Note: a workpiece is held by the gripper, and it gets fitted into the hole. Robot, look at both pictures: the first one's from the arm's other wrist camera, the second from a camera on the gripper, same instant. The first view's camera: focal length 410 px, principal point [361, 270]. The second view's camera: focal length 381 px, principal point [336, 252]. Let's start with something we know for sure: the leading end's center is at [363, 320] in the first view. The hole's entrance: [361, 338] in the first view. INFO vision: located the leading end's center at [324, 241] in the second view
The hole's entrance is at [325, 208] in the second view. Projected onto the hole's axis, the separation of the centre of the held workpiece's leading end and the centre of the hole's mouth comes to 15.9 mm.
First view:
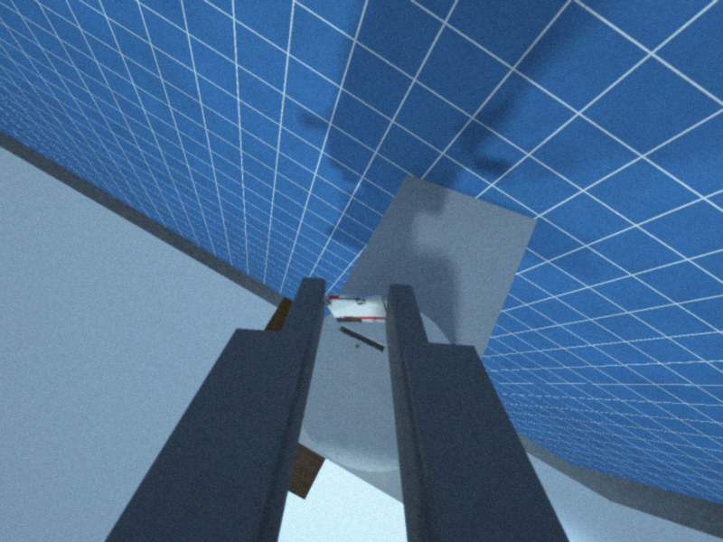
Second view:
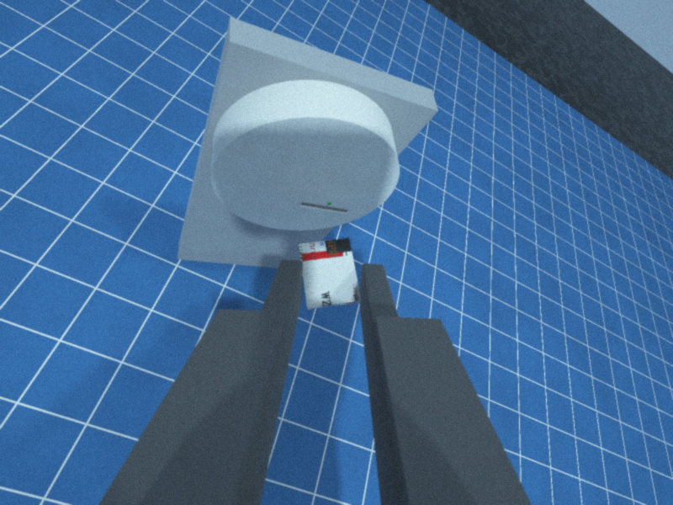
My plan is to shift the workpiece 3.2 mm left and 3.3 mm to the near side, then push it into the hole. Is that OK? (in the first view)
No. Tilt the workpiece's rear end 4° right, pivoting on its leading end. Turn it 24° clockwise, as seen from its rear end. Then make that move, and push it straight in.
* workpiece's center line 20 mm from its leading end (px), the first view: [356, 306]
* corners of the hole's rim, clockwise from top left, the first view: [341, 325], [384, 346], [382, 351], [338, 330]
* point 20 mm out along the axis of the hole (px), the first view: [357, 326]
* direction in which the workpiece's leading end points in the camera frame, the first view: [0.14, 0.39, 0.91]
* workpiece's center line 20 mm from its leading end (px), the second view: [330, 280]
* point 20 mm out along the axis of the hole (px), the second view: [329, 245]
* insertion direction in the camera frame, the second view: [-0.10, -0.90, 0.42]
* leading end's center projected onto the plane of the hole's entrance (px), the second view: [321, 213]
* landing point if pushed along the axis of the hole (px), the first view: [365, 330]

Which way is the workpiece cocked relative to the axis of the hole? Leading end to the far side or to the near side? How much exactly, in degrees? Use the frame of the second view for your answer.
2° to the far side

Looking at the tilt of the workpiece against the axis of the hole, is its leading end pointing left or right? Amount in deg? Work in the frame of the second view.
3° left

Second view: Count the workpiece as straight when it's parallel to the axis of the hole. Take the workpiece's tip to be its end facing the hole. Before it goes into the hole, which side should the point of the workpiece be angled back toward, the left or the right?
It should be angled back toward the right.
